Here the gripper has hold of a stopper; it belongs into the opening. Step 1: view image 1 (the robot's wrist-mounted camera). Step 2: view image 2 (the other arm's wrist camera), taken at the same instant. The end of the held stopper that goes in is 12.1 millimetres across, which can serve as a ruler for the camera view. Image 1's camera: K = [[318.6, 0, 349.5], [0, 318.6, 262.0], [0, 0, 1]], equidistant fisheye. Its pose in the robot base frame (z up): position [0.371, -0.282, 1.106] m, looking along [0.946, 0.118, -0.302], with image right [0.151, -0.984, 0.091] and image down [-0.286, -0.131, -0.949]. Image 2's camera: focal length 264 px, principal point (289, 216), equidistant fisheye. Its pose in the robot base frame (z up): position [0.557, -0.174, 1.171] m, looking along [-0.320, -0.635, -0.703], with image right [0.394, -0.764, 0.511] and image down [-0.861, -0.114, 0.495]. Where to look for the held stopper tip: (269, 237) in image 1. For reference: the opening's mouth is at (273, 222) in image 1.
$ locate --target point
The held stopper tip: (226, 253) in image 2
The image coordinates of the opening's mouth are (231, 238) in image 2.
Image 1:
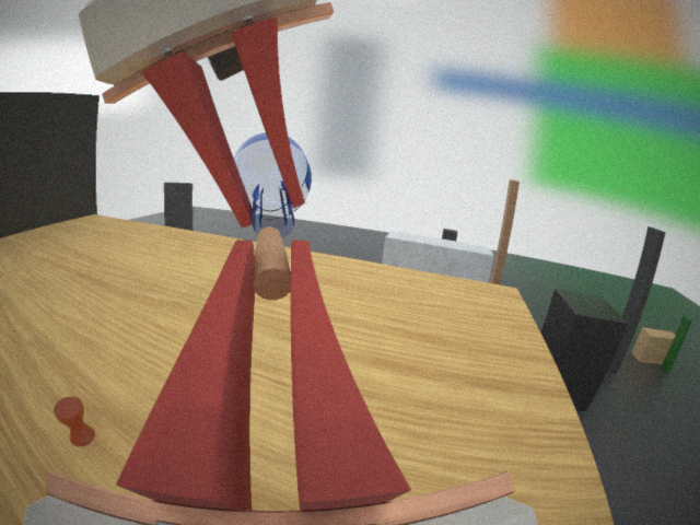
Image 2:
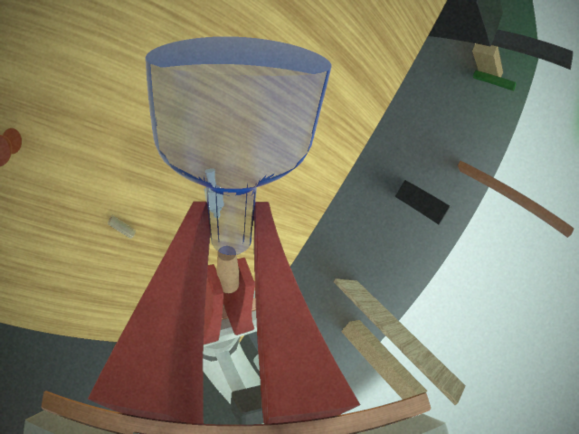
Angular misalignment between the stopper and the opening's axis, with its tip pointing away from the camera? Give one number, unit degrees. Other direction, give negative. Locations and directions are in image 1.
0
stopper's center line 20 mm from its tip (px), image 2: (227, 273)
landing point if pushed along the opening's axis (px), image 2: (226, 238)
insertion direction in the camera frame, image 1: [-0.25, -0.54, 0.80]
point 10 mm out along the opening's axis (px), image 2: (231, 251)
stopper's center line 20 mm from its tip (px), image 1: (271, 264)

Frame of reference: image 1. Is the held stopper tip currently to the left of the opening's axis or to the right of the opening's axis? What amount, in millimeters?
2.2 mm left
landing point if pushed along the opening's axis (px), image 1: (268, 224)
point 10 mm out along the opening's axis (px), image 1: (274, 232)

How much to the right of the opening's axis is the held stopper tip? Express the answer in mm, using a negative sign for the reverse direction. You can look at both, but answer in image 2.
-2.3
